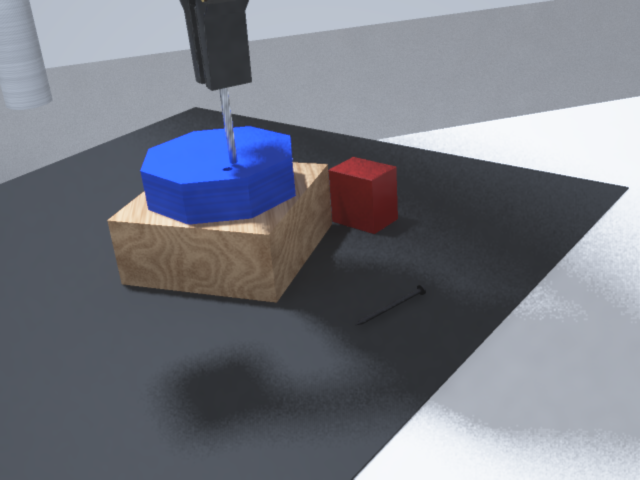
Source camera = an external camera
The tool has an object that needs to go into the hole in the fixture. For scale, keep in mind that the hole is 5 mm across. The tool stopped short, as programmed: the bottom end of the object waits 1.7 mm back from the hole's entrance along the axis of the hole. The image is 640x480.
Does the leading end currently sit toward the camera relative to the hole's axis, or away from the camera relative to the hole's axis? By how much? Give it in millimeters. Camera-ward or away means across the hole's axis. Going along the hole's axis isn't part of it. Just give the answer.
away, 4.3 mm
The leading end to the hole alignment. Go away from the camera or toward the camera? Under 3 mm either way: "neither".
toward
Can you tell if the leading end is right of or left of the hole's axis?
right
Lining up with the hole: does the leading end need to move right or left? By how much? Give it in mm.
left, 3.4 mm
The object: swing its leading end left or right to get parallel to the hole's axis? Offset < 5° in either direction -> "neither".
neither
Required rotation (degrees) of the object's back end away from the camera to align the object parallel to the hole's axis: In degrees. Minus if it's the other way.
7
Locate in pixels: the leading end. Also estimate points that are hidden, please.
[233, 161]
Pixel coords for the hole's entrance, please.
[227, 169]
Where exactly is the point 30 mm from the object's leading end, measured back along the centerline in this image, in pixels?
[225, 105]
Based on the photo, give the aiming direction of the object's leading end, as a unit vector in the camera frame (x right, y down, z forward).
[0.06, 0.82, 0.56]
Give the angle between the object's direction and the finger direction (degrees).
7°
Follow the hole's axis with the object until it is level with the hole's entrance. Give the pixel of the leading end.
[234, 165]
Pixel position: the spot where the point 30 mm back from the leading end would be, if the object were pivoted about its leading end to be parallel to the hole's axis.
[225, 102]
